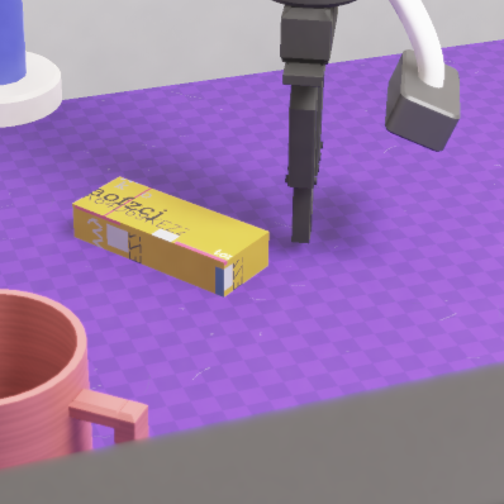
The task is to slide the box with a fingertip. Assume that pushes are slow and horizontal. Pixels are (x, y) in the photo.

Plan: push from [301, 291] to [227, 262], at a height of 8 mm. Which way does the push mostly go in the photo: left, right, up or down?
left

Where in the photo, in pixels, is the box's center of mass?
[169, 234]

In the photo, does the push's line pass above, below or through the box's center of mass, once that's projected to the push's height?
Through it

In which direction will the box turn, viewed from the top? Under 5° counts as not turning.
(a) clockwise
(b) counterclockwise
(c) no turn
c
